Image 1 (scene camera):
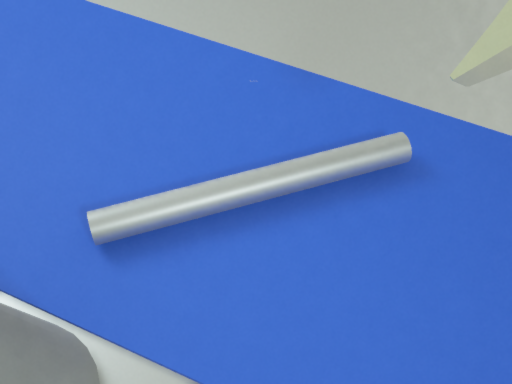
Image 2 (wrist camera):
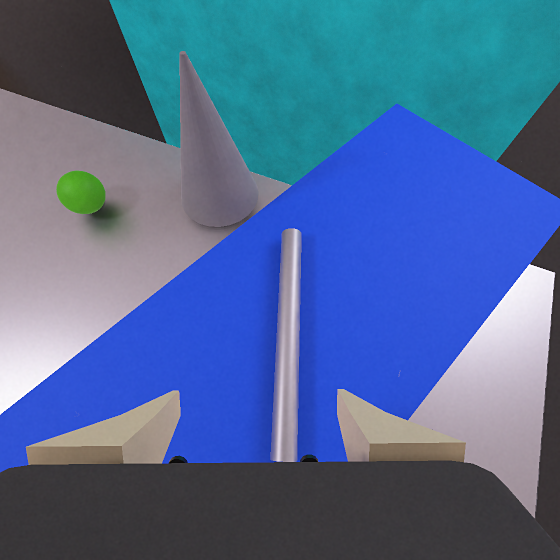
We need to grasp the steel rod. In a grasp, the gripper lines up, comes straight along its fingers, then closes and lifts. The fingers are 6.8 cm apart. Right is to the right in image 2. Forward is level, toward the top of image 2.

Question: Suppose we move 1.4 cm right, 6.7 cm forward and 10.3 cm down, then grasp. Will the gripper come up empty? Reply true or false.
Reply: false

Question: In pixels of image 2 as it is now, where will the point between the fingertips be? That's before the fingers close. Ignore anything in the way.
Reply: (286, 323)

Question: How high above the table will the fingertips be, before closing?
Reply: 0.9 cm

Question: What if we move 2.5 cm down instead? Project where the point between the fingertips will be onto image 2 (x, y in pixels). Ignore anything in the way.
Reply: (261, 405)

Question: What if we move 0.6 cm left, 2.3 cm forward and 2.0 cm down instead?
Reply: (251, 358)

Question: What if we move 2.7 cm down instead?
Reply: (262, 406)

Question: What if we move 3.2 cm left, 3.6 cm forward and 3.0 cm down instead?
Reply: (206, 337)

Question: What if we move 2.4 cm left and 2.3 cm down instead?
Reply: (213, 405)

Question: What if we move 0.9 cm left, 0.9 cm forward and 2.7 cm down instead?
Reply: (245, 387)

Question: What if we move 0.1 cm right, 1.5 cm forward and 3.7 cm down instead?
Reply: (265, 378)

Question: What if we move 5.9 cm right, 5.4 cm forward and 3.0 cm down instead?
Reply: (365, 307)
